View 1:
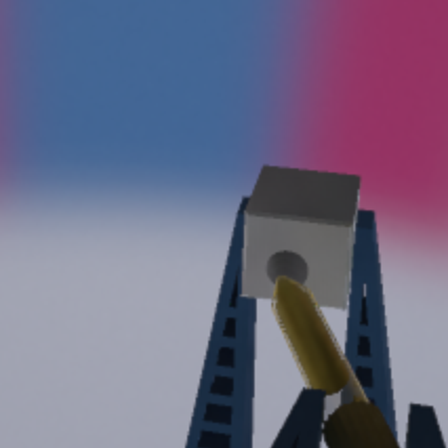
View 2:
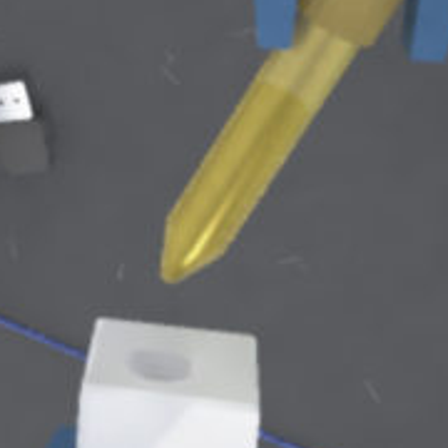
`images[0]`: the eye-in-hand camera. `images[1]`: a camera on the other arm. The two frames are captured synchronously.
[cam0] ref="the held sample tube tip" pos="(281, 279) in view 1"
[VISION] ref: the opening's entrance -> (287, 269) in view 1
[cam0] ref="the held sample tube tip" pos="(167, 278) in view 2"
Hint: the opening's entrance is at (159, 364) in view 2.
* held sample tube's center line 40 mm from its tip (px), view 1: (347, 415)
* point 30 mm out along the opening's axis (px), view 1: (266, 345)
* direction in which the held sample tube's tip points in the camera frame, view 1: [-0.22, -0.42, 0.88]
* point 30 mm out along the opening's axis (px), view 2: (177, 156)
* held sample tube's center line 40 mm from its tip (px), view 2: (322, 38)
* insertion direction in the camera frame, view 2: [-0.05, 0.96, 0.26]
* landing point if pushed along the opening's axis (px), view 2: (161, 351)
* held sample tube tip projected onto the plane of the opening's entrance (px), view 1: (288, 254)
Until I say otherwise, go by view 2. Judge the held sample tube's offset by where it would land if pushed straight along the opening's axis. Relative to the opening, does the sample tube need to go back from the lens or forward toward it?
Forward toward the lens, 3.7 mm.
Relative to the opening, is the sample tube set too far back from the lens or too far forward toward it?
Too far back from the lens, 3.7 mm.
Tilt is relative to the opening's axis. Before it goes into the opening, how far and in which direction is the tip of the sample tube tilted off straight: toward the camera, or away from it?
6° away from the camera
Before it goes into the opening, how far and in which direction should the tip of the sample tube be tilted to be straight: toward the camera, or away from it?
6° toward the camera
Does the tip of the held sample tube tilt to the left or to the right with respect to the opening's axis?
left
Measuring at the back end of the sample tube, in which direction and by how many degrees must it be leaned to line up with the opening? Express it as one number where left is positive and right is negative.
+24°
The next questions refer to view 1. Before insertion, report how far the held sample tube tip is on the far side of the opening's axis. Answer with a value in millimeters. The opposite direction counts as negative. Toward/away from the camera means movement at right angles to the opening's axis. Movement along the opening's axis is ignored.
-3.7
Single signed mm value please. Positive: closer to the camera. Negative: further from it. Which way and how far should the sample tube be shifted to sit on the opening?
-3.7
